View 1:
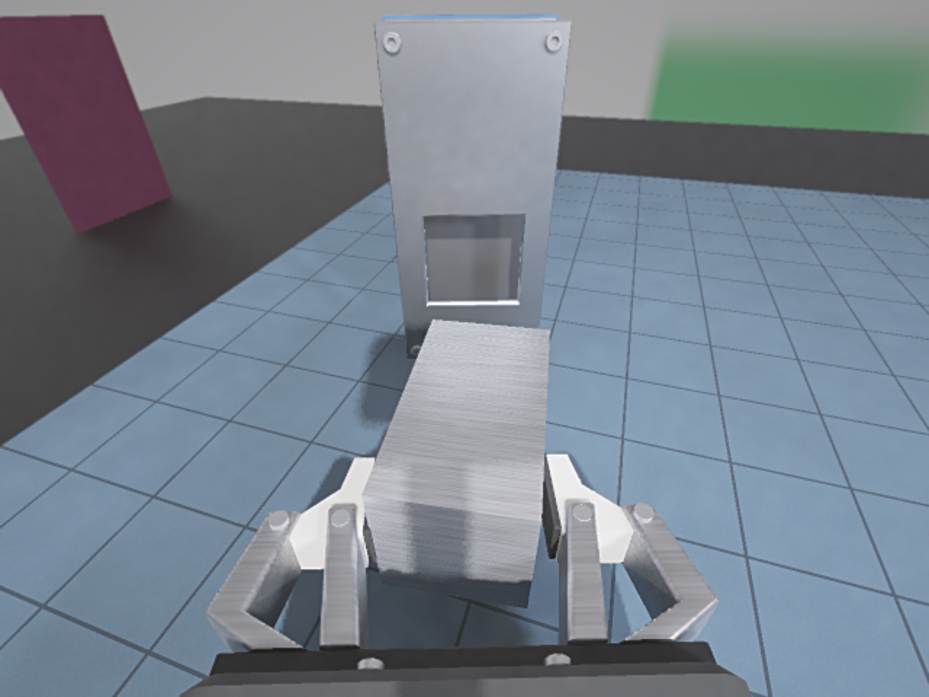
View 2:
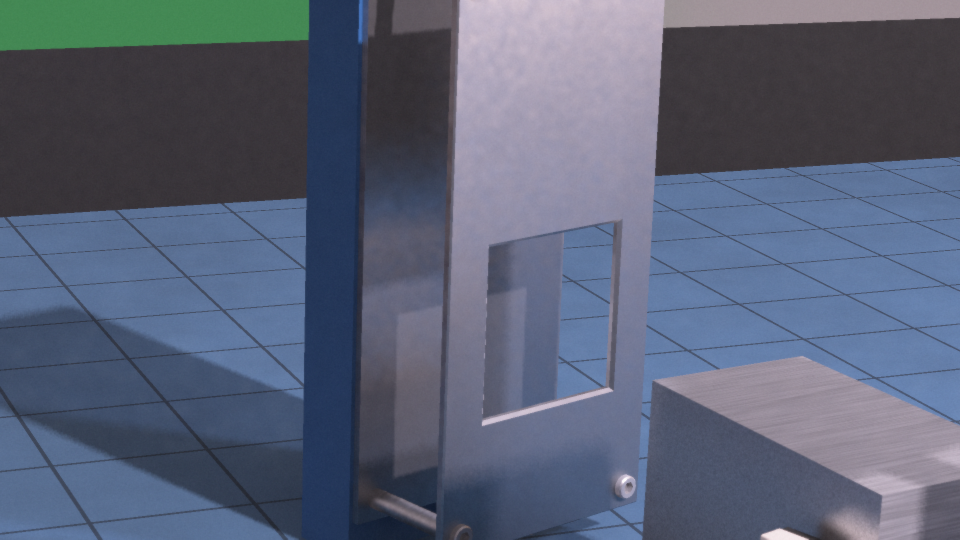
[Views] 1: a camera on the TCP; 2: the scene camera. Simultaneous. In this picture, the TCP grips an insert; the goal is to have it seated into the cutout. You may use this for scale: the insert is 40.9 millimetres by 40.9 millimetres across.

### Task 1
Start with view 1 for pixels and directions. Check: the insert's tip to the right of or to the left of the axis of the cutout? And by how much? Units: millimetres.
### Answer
Right, 2.5 mm
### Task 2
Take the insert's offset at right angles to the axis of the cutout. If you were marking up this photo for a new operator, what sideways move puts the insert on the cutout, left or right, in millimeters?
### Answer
Left, 2.5 mm
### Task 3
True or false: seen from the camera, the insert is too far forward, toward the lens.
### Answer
False
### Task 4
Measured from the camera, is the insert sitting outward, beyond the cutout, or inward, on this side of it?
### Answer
Outward
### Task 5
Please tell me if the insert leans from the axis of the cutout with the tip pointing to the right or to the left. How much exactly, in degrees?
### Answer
Right, 10.8°
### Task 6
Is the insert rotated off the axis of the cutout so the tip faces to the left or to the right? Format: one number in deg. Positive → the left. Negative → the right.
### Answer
-10.8
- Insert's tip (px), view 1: (488, 370)
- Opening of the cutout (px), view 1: (473, 262)
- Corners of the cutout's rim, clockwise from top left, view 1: (423, 216), (523, 215), (517, 302), (428, 303)
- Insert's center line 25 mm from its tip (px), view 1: (479, 417)
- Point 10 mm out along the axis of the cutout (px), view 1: (474, 272)
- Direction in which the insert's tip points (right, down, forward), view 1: [0.17, -0.59, 0.79]
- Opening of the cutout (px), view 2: (553, 320)
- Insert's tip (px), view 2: (722, 456)
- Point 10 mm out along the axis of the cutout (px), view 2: (583, 330)
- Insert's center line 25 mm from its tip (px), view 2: (794, 493)
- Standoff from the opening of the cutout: 50.4 mm
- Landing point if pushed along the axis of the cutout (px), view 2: (563, 397)
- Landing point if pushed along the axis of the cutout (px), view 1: (482, 301)
